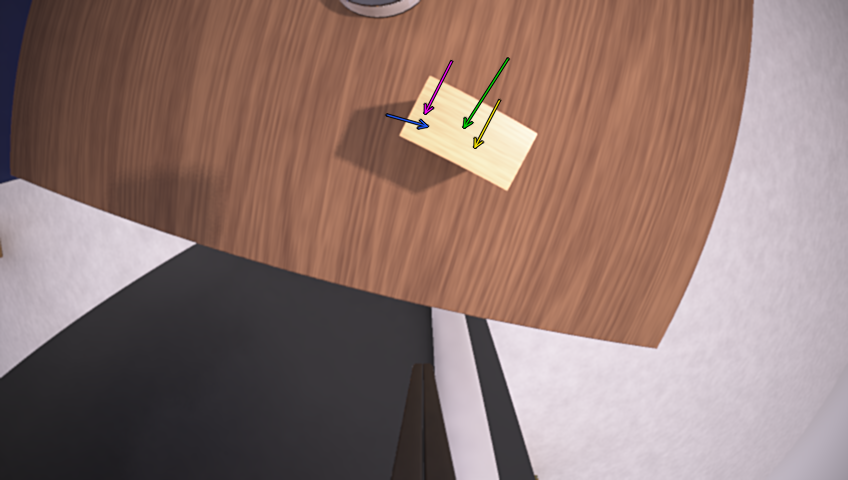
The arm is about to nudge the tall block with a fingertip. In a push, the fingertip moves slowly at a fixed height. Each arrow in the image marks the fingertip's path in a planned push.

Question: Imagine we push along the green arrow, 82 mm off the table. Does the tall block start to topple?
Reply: Yes
